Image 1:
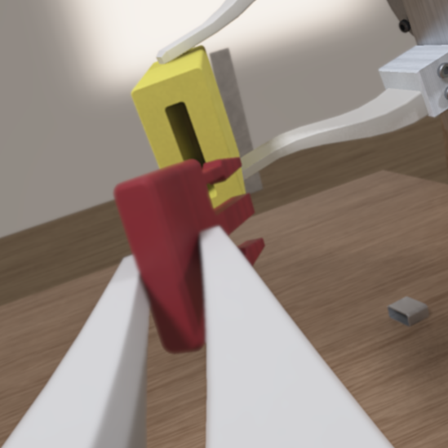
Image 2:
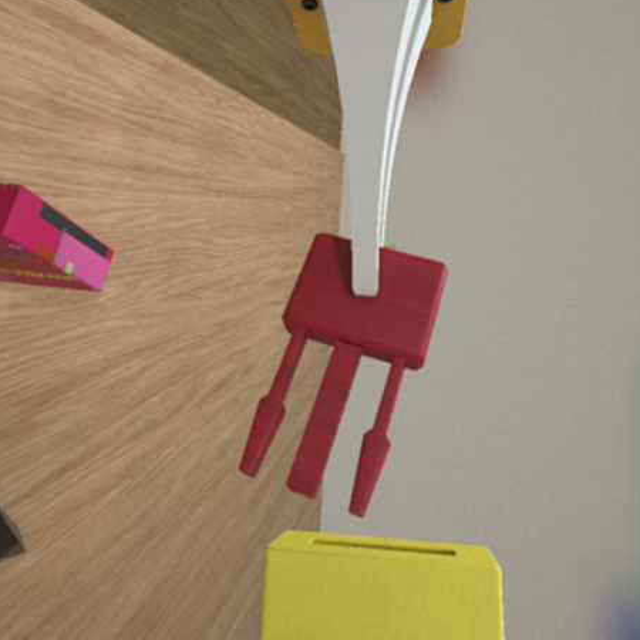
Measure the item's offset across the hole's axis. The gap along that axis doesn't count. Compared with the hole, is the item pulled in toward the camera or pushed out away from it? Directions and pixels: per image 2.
Pulled in
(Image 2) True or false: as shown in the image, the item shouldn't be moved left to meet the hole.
True
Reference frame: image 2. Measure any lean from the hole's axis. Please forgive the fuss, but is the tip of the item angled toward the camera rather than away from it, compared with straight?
Yes
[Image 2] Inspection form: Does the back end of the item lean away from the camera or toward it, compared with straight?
The back end leans 14.1° away from the camera.
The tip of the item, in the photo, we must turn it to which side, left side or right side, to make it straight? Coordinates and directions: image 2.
right
